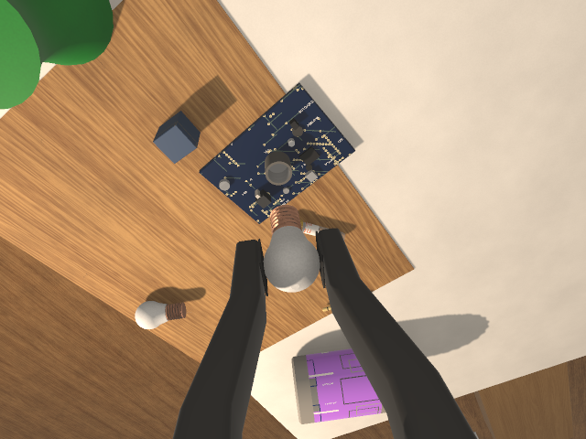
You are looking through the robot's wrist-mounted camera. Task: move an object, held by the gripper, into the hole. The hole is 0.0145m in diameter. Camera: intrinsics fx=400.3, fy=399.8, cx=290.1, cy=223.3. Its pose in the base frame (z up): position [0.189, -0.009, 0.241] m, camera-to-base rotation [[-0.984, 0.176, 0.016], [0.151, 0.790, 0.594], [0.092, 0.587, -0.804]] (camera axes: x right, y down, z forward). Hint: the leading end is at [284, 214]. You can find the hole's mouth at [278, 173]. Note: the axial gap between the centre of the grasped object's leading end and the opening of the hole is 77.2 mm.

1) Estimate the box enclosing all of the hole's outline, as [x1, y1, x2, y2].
[267, 163, 289, 183]
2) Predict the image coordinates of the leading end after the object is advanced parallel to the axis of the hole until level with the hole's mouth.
[274, 144]
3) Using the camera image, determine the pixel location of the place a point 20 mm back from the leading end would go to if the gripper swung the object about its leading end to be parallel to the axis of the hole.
[287, 241]
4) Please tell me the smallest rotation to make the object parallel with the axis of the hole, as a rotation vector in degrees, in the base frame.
[10, 0, 0]
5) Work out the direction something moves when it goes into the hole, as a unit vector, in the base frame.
[0.00, 0.00, -1.00]
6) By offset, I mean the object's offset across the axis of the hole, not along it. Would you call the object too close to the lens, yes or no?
Yes
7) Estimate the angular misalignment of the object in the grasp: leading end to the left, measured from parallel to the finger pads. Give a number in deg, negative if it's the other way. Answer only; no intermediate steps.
0.5
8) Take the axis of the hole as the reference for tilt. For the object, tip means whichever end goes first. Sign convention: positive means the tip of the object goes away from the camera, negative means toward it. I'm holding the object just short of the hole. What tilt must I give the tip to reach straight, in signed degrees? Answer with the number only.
10.2
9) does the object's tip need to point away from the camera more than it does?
yes
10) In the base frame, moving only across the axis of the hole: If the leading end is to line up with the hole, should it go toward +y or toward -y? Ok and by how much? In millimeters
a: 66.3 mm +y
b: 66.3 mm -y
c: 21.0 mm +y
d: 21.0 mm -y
c
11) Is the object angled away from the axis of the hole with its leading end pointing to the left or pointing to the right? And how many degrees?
0.5° left
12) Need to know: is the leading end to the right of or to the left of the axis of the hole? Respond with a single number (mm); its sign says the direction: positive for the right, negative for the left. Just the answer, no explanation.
-0.2
